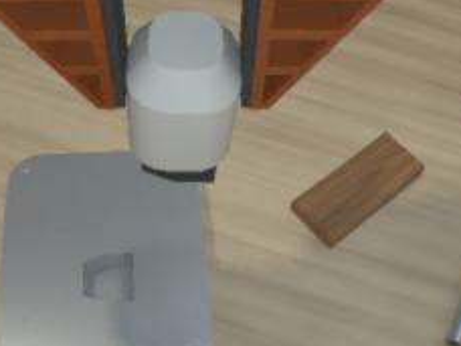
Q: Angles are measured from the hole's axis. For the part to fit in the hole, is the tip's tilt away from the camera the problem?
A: Yes
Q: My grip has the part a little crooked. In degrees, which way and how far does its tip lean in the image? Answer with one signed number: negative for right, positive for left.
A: 2°
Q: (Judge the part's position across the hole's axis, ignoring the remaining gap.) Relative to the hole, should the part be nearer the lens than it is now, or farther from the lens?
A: Farther
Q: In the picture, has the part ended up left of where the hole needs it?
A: No
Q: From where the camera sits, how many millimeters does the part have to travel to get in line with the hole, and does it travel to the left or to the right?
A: 20.6 mm, to the left
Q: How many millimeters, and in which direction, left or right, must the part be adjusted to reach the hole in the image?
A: 20.6 mm, left
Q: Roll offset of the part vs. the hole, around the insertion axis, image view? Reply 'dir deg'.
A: cw 5
